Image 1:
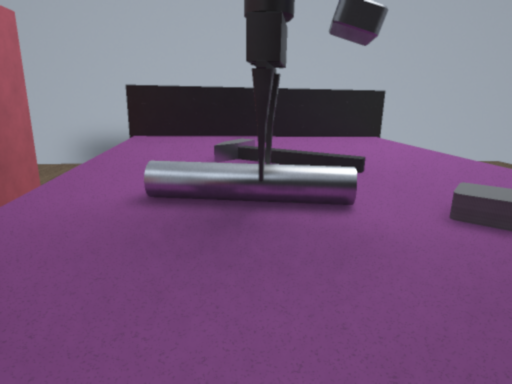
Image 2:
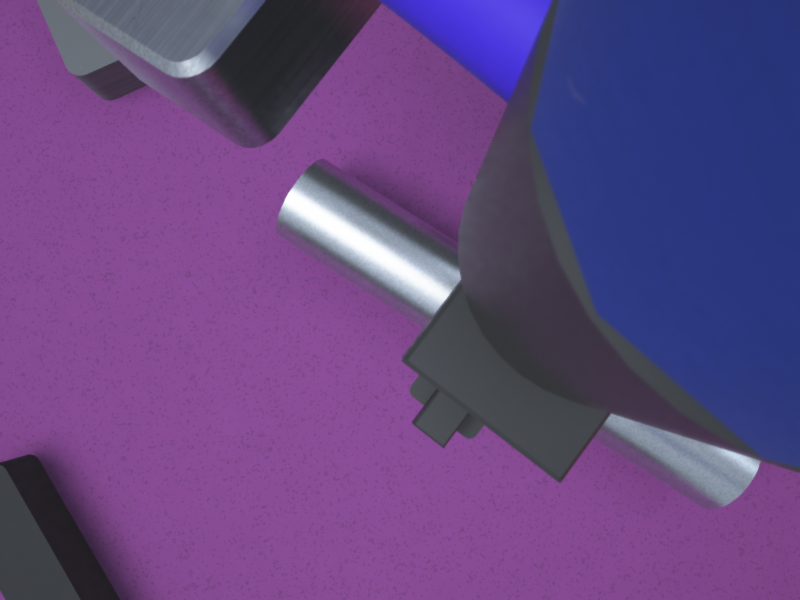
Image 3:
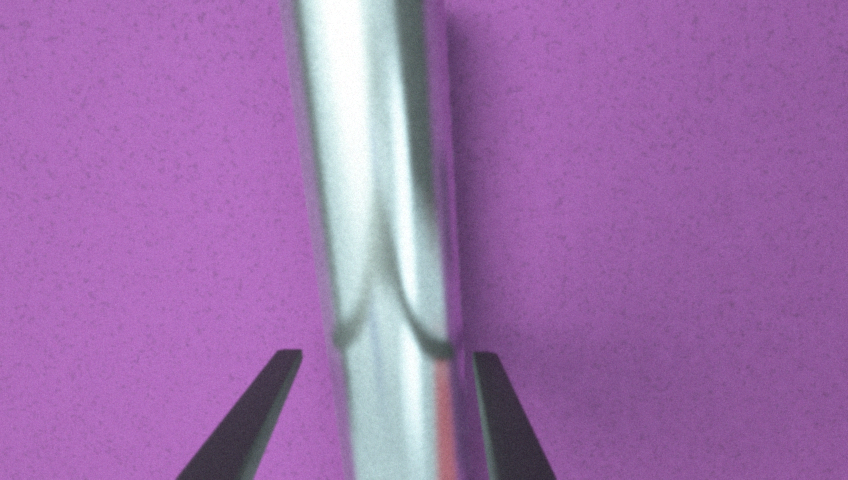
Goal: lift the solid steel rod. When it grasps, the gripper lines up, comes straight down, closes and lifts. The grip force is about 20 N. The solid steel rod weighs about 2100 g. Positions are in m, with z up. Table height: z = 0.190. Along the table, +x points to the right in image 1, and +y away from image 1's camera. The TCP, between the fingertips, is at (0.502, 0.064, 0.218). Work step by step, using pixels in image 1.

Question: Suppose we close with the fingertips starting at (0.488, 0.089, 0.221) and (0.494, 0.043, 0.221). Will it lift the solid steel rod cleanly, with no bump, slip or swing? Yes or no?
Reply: Open fingertips: (252, 167) and (257, 176)
Their height above the table: 0.031 m
Way in: clear.
The fingers overlap it by 0.008 m from their tips.
They meet a corner or a slope.
That's too steep for friction to hold.
Answer: No
